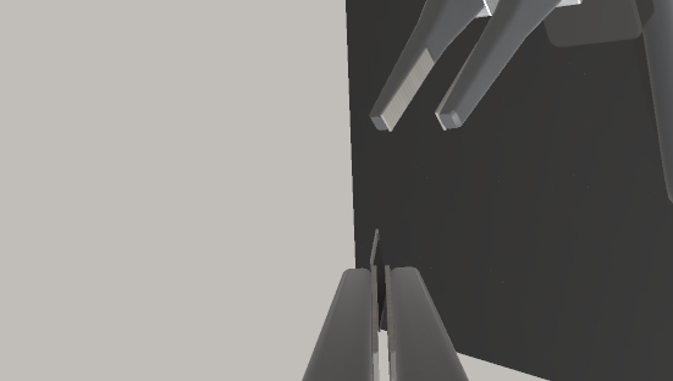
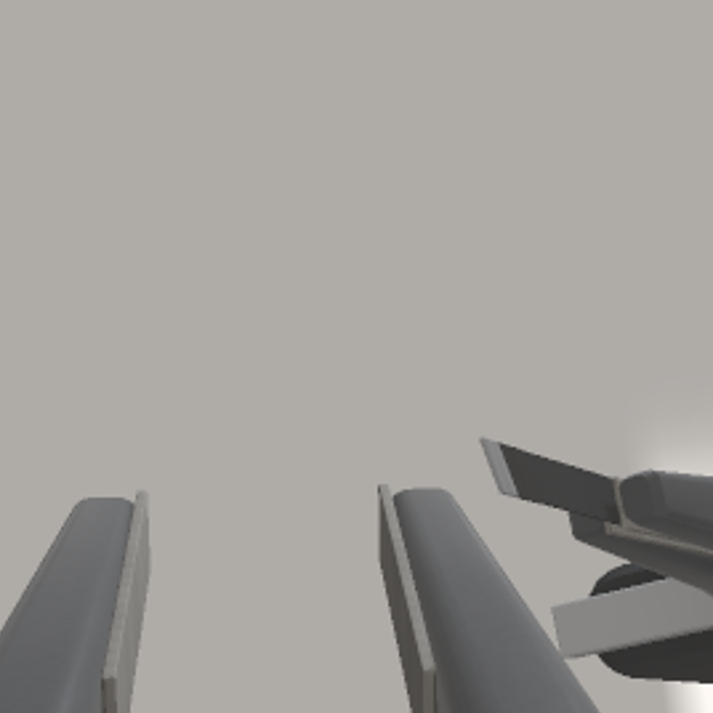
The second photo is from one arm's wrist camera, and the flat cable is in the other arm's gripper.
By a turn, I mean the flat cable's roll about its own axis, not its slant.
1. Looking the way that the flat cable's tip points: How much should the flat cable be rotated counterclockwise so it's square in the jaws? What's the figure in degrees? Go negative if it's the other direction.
+12
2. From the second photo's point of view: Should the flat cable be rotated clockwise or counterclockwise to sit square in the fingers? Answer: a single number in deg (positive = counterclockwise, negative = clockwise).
-12
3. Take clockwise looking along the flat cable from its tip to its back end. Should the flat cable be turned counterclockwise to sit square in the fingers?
no
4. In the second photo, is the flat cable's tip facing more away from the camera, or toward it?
toward
